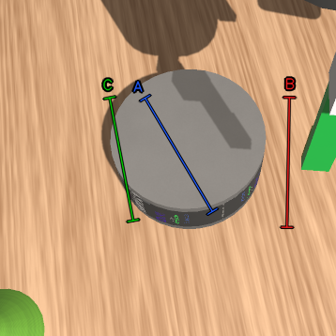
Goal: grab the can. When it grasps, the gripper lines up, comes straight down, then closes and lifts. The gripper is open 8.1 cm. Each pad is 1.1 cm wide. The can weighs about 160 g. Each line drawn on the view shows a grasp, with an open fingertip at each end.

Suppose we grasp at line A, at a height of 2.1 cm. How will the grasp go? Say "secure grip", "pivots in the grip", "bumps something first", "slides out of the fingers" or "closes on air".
bumps something first
